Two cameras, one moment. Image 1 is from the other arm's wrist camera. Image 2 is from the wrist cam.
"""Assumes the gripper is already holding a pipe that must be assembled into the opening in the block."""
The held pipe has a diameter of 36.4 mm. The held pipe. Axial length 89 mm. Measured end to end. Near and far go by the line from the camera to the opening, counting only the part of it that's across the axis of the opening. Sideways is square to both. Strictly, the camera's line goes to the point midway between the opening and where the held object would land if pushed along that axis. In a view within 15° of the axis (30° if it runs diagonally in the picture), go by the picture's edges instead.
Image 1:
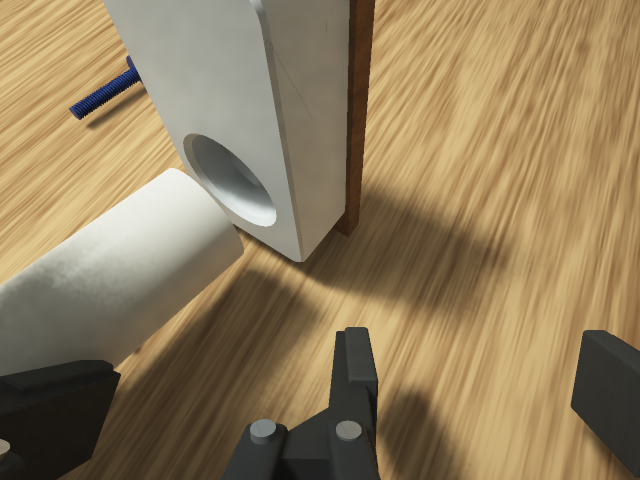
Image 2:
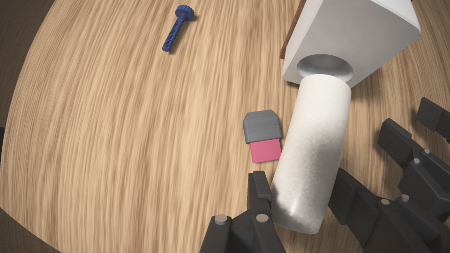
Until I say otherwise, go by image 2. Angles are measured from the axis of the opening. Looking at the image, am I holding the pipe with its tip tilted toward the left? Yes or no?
No
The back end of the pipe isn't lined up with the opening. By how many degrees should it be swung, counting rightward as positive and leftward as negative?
+4°
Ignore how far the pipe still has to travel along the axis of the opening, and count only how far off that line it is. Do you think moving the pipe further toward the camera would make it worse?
No
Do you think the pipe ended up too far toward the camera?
No
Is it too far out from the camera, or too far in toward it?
Too far out from the camera, 1.2 mm.
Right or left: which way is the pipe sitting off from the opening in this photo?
right
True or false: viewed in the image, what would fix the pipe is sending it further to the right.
False
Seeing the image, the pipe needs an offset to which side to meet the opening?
The left
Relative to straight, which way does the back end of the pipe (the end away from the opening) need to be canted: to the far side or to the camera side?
Far side
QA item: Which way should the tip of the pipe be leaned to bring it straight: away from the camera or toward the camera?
The tip should be leaned 5° toward the camera.
